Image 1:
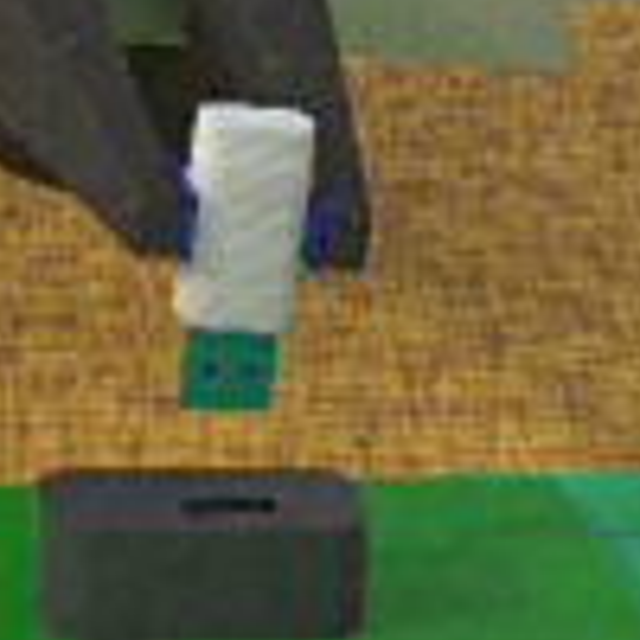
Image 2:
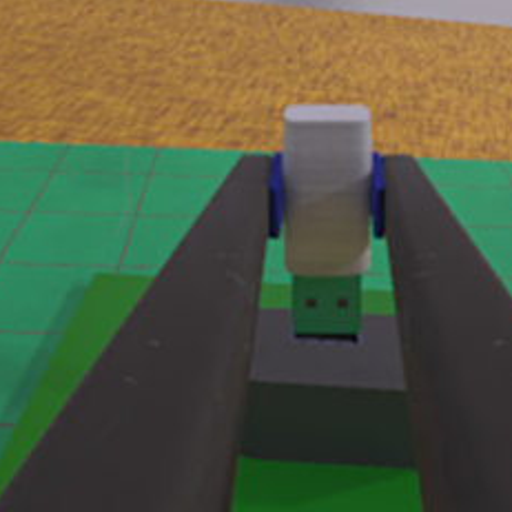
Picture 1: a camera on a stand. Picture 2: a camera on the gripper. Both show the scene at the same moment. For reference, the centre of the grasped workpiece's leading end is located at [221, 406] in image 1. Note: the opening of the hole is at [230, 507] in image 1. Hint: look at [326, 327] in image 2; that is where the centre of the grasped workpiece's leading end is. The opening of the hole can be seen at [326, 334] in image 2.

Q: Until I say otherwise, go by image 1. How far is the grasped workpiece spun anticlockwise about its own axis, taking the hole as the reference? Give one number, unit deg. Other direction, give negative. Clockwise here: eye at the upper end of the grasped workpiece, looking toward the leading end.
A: 0
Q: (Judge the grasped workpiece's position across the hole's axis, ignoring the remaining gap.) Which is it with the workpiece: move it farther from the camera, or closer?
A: Move it closer to the camera, 13 mm.
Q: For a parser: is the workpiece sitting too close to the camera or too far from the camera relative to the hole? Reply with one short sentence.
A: It is too far from the camera.
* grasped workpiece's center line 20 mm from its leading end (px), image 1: [239, 259]
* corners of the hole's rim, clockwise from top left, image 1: [179, 501], [274, 500], [280, 513], [185, 514]
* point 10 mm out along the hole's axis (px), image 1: [233, 433]
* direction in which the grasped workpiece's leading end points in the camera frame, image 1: [-0.13, 0.92, 0.36]
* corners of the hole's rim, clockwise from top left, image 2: [294, 325], [357, 329], [358, 343], [293, 339]
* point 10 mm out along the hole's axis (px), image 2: [329, 286]
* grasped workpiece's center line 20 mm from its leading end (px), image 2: [326, 218]
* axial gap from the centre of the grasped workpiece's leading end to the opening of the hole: 9 mm
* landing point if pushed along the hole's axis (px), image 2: [323, 374]
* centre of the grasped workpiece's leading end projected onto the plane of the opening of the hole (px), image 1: [218, 473]
